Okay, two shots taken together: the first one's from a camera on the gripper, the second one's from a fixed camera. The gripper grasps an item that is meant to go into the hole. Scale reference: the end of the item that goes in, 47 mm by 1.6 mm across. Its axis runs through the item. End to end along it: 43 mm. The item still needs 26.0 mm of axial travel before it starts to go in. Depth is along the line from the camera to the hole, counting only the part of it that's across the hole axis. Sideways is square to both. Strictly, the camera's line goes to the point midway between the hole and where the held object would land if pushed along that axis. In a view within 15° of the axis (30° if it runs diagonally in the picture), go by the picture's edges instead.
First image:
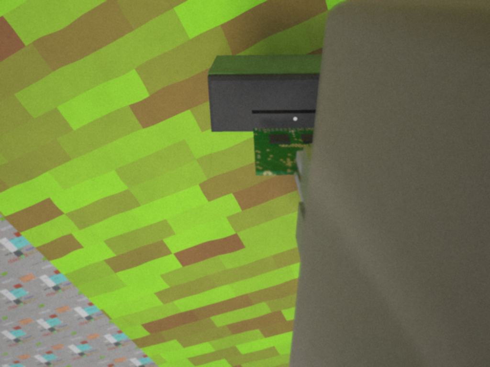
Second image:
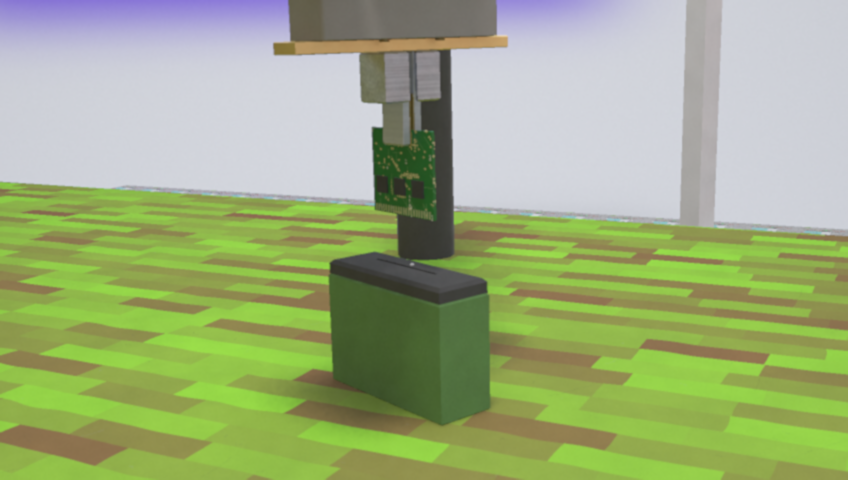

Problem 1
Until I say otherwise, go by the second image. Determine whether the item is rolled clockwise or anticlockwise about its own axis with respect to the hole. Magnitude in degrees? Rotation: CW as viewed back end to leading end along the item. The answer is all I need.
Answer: 0°
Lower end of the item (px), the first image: [302, 129]
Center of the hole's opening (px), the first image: [295, 111]
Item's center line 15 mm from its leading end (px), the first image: [308, 141]
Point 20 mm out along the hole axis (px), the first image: [301, 124]
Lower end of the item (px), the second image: [404, 215]
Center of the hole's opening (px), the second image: [405, 266]
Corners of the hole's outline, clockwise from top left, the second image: [376, 259], [378, 258], [437, 273], [434, 274]
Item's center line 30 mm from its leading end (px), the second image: [402, 155]
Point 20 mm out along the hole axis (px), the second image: [404, 227]
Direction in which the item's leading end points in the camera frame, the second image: [0.03, 0.98, 0.20]
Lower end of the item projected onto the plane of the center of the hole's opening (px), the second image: [405, 266]
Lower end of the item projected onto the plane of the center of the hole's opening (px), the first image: [295, 111]
